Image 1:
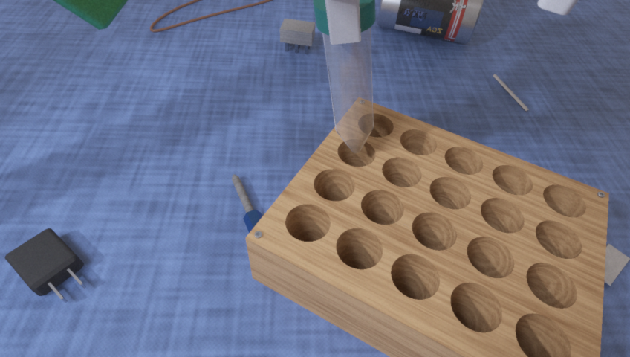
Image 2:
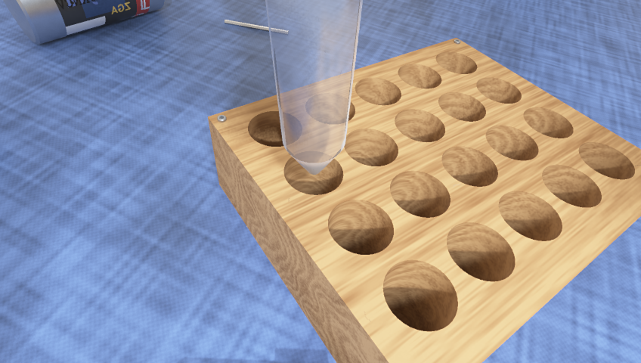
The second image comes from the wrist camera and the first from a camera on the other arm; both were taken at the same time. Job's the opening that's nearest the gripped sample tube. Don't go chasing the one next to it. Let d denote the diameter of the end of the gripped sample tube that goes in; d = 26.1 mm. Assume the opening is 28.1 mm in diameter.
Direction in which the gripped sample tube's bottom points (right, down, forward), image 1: [0.13, 0.63, 0.77]
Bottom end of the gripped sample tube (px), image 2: (314, 168)
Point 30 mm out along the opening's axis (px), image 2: (319, 121)
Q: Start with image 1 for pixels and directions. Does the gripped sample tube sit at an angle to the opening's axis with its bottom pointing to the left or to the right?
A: Right
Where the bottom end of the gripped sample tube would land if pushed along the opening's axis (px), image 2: (313, 172)
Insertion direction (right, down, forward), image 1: [-0.06, 0.64, 0.77]
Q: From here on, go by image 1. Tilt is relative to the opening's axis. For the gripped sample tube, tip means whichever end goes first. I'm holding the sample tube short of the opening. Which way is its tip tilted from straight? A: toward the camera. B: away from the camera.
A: B
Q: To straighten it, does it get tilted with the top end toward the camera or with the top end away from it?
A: Top away
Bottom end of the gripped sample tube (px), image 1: (356, 150)
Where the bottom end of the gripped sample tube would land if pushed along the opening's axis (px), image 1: (355, 152)
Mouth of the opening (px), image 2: (313, 171)
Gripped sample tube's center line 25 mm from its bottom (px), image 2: (314, 134)
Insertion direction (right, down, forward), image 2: [-0.09, 0.64, 0.76]
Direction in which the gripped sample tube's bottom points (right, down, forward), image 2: [0.00, 0.50, 0.86]
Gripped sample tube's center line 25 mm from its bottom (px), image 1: (354, 124)
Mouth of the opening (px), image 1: (356, 152)
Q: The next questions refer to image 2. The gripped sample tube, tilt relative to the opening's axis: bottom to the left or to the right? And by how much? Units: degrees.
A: 4 degrees right
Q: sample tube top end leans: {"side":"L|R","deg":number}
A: {"side":"L","deg":4}
